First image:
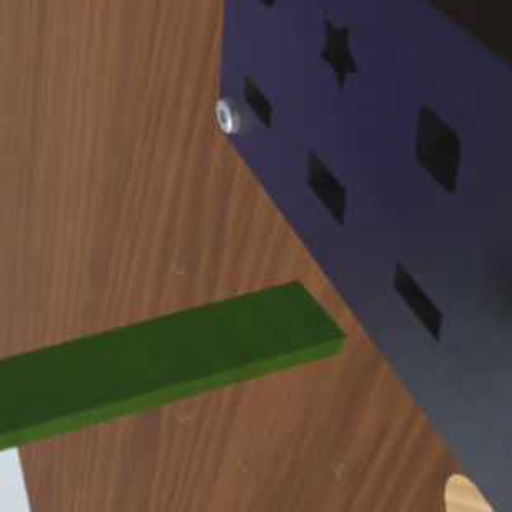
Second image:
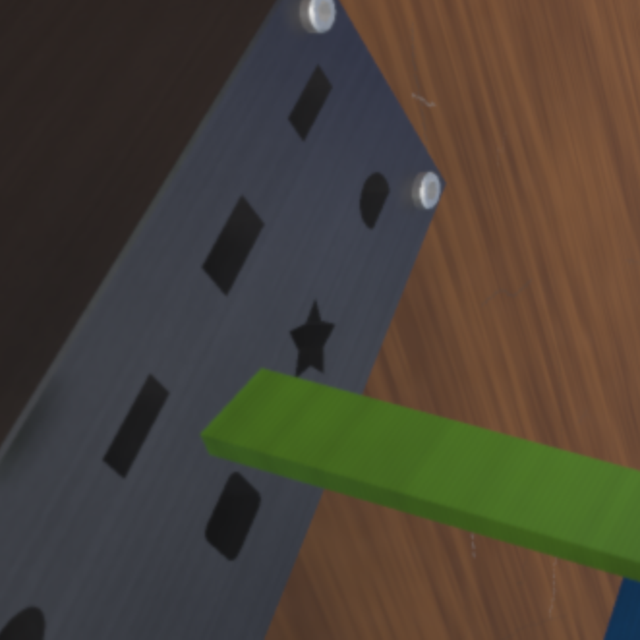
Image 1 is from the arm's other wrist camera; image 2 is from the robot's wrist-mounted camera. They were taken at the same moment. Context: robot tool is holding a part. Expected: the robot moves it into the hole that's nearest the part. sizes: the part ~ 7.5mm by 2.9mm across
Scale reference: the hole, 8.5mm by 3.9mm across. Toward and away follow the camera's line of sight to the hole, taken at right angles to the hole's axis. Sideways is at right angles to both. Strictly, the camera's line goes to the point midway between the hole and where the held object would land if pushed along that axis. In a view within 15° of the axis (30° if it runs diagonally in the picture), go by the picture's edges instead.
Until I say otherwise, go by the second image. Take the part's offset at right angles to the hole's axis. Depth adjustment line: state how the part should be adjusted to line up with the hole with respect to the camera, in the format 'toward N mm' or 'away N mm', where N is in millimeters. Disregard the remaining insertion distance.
away 1.1 mm

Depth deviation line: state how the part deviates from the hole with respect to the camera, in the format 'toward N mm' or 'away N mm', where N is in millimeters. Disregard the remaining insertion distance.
toward 1.1 mm

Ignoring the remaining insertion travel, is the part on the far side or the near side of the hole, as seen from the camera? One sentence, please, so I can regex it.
It is on the near side.

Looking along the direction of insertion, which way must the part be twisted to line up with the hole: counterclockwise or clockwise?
counterclockwise

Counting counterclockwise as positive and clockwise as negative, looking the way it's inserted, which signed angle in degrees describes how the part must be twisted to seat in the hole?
11°

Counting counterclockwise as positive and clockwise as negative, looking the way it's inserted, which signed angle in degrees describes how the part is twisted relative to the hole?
-11°

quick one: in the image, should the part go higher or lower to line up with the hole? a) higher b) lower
b

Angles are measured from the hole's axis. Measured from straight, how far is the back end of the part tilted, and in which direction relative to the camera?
5°, toward the camera

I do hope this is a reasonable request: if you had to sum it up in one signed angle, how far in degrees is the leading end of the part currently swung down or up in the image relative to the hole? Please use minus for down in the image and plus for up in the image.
+14°

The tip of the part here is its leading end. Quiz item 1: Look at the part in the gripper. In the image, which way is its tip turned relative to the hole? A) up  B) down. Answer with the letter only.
A
